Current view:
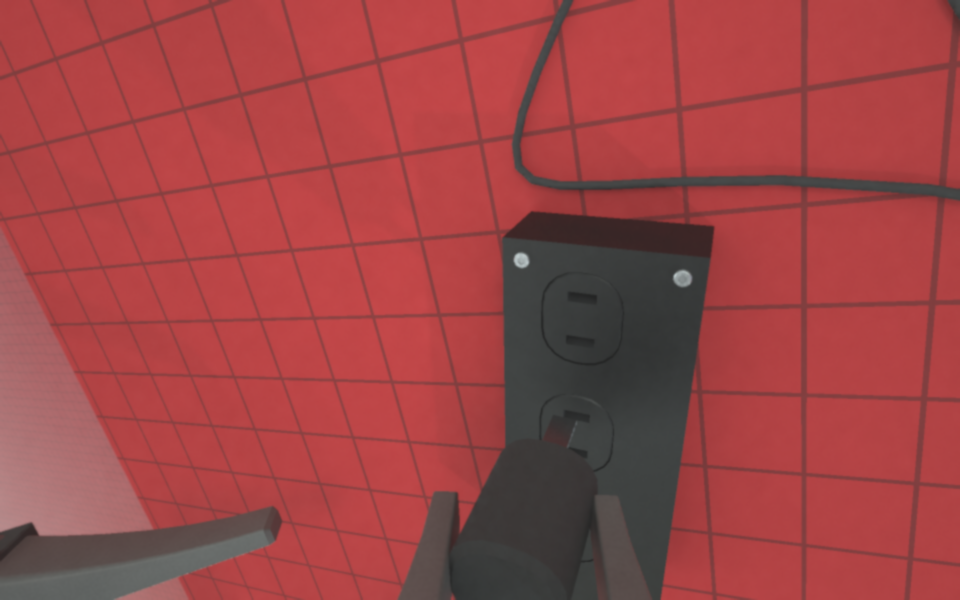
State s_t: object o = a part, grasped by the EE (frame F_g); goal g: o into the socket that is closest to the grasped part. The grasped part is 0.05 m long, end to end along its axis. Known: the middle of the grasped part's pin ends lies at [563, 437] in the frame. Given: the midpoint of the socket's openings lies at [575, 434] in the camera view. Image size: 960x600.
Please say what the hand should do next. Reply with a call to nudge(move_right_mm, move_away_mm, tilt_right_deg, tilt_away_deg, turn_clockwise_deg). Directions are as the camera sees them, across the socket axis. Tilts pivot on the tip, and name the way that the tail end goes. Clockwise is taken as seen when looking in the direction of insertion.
nudge(2.7, 6.4, -1, -2, -3)
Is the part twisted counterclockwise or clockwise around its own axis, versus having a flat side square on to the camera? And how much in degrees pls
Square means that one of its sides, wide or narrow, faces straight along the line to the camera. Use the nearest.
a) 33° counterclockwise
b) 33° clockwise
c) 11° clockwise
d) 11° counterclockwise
d
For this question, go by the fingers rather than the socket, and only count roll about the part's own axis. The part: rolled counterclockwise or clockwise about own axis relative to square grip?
Clockwise
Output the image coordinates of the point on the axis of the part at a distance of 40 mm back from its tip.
[517, 557]
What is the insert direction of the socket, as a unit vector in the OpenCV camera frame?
[0.37, -0.40, 0.84]
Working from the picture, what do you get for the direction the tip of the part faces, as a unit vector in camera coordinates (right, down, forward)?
[0.36, -0.43, 0.83]
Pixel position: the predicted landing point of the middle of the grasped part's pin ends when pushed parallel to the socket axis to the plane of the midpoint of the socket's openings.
[573, 414]
